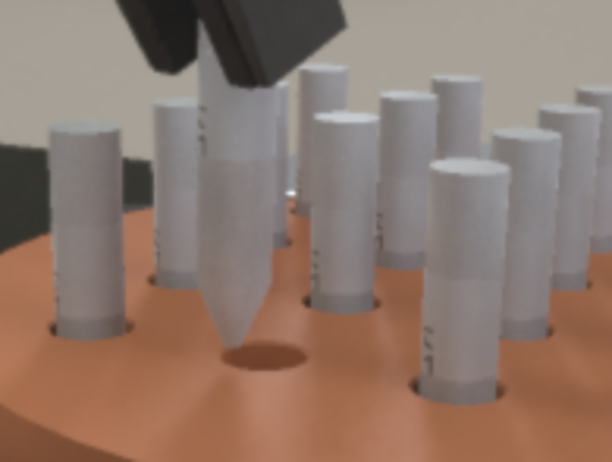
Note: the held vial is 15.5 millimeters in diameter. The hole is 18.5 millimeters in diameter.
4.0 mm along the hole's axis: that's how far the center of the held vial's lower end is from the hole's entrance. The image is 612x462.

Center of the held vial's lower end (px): (232, 344)
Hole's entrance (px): (264, 354)
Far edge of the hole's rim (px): (263, 340)
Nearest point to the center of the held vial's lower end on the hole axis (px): (264, 337)
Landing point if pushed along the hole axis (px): (232, 362)
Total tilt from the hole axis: 3°
